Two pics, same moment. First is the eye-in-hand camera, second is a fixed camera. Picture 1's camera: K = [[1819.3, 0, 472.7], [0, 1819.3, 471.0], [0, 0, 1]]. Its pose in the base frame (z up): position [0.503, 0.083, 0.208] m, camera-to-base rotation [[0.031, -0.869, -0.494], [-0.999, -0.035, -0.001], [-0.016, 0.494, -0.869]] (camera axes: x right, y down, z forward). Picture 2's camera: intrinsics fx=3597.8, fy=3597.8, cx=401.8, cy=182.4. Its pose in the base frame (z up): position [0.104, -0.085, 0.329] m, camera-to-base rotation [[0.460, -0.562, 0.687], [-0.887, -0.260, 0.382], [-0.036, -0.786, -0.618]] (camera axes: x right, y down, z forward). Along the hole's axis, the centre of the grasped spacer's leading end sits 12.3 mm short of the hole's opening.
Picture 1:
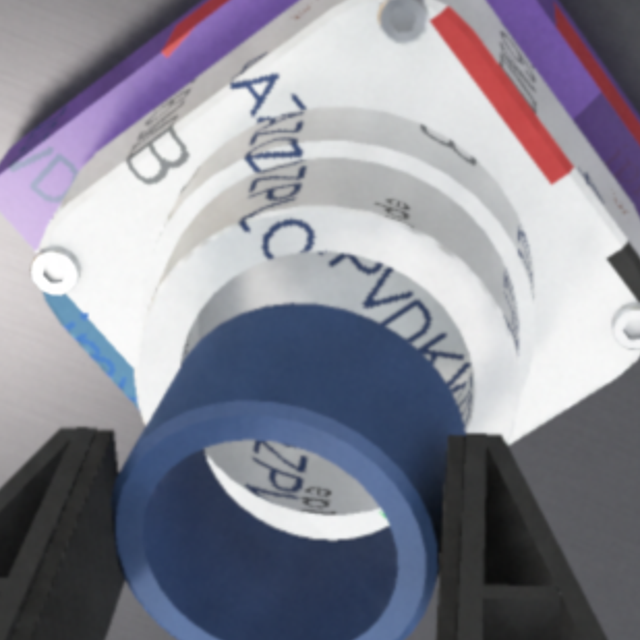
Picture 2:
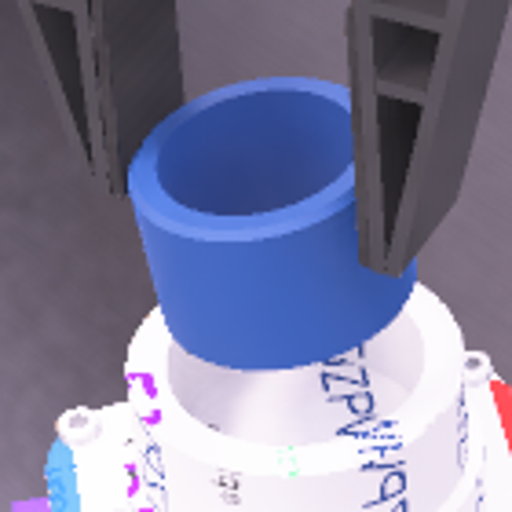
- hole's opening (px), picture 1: x=327, y=388
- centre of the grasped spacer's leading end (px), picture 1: x=316, y=440
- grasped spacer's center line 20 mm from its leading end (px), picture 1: x=273, y=542
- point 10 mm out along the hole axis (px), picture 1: x=319, y=430
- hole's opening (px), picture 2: x=295, y=358
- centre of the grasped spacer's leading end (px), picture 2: x=289, y=285
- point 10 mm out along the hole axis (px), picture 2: x=291, y=299
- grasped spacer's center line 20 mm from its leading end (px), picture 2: x=260, y=162
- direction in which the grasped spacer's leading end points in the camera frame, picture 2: [0.16, 0.79, 0.60]
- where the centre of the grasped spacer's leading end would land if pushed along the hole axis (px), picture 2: x=294, y=358
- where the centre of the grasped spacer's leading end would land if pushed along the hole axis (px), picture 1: x=326, y=389
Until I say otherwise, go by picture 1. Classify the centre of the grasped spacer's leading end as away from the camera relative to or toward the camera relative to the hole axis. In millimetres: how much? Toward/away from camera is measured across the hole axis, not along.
away, 0.1 mm
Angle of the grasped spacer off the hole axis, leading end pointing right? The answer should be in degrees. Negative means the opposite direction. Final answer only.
+6.5
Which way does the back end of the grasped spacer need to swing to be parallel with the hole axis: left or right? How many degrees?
right, 6.5 degrees
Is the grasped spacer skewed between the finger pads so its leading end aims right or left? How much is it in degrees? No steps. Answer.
right, 7.1 degrees
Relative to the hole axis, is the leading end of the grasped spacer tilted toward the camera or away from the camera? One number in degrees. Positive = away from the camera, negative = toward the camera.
-3.7
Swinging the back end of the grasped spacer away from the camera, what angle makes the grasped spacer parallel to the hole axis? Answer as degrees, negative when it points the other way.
-3.7
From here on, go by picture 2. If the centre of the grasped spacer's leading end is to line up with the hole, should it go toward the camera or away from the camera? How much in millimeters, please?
0.0 mm
